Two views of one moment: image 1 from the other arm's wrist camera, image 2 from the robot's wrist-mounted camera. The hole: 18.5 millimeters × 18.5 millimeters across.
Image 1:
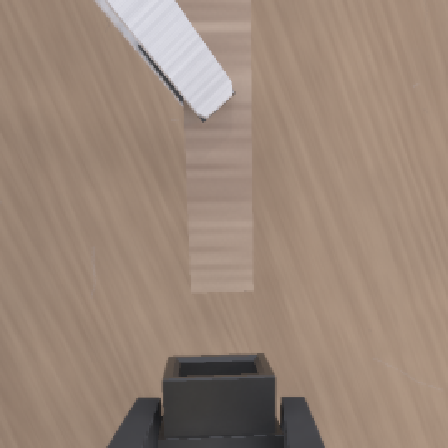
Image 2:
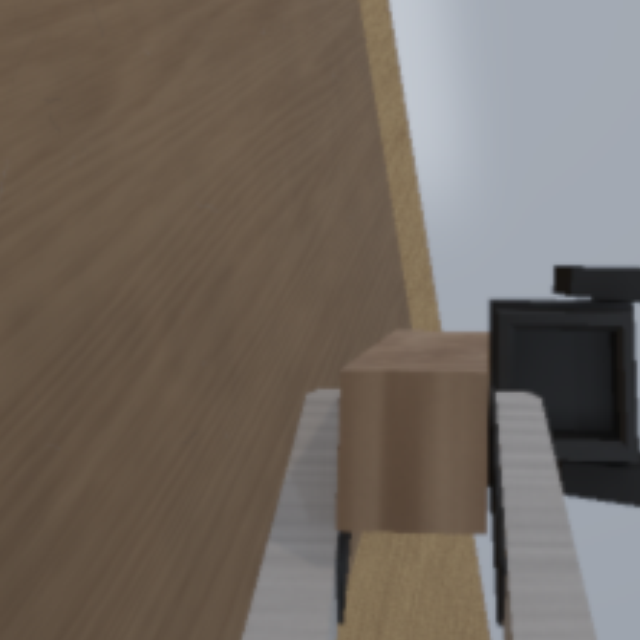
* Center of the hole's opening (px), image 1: [217, 365]
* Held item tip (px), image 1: [221, 289]
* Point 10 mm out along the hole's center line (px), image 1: [216, 323]
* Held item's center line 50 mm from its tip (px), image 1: [215, 81]
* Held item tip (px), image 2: [441, 380]
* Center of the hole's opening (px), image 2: [567, 385]
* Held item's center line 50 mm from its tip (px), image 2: [422, 425]
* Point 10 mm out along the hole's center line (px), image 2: [571, 391]
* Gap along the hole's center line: 16 mm
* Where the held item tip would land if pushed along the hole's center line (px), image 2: [445, 371]
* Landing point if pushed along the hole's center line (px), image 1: [222, 347]

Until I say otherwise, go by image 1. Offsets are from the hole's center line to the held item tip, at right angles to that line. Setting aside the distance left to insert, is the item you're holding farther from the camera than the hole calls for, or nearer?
Farther

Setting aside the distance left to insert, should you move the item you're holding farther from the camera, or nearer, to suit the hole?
Nearer

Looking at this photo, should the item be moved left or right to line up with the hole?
It should be moved left.

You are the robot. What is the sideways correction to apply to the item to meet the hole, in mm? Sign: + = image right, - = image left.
-1 mm

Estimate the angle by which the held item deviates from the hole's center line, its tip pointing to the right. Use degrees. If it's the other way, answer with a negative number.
0

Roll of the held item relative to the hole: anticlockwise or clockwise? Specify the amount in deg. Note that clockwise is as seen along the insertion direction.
0°
